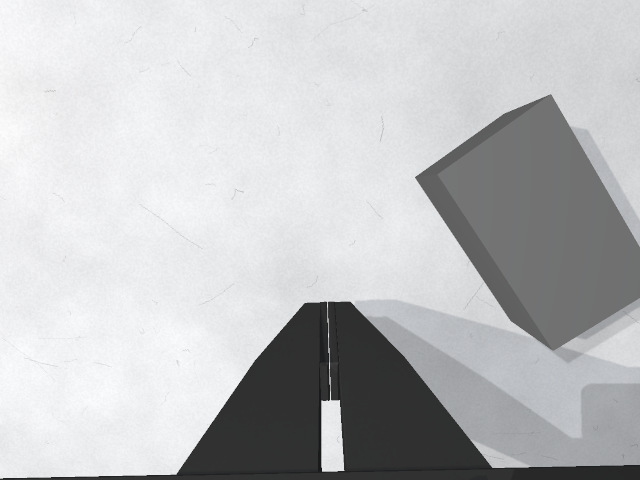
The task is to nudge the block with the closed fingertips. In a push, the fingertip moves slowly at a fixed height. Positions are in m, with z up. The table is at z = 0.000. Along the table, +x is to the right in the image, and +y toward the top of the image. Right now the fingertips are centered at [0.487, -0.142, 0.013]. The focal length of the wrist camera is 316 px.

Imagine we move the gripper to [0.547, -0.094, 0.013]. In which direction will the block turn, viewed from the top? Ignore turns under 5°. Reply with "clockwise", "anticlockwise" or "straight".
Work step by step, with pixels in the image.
The push goes from [327, 316] to [533, 161].
In the image, it goes mostly right.
The center of mass is at [527, 226]. Projected to the push's height, it's at [531, 227].
The push's line passes above the center of mass.
Pushing right, above the center of mass, turns it clockwise.
Answer: clockwise

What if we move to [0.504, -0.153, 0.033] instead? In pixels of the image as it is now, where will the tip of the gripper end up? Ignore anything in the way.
[393, 388]

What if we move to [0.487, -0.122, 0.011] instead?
[328, 254]

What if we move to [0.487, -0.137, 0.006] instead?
[327, 294]

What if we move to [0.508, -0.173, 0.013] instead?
[389, 404]

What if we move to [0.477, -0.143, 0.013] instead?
[296, 319]
